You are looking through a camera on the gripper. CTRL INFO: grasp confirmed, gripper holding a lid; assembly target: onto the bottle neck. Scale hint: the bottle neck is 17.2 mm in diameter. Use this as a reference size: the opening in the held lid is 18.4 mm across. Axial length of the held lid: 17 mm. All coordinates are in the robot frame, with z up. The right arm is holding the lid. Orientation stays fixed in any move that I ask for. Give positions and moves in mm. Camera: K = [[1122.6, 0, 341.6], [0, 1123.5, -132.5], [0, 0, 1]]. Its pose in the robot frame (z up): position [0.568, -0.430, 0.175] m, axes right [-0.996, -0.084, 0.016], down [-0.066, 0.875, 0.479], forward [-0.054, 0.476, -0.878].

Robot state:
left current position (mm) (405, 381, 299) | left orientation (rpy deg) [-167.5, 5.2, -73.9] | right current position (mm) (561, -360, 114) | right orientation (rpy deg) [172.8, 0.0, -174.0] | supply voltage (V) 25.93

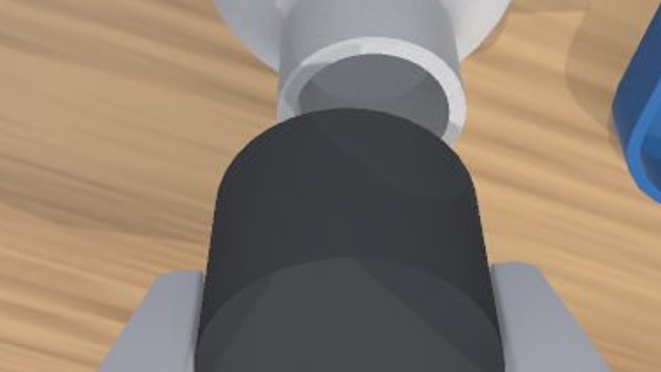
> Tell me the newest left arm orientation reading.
[-167.5, 5.2, -73.9]

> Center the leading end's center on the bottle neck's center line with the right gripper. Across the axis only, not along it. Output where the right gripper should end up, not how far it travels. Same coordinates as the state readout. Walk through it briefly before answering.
Now at (561, -360, 114)
Move by (-2, -3, 0)
x: 561 - 2 = 559
y: -360 - 3 = -363
z: 114 + 0 = 114
So: (559, -363, 114)

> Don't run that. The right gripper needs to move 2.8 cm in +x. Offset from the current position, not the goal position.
(28, 0, 0)
